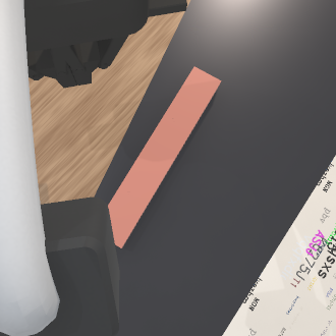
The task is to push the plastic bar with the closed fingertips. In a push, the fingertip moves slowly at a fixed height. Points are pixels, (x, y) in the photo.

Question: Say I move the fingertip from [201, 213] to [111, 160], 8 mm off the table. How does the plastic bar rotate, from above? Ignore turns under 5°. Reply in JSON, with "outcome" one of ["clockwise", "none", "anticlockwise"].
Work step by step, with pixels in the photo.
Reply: In the photo, it goes mostly left.
The center of mass is at [159, 154].
The push's line passes below the center of mass.
Pushing left, below the center of mass, turns it clockwise.
Answer: {"outcome": "clockwise"}
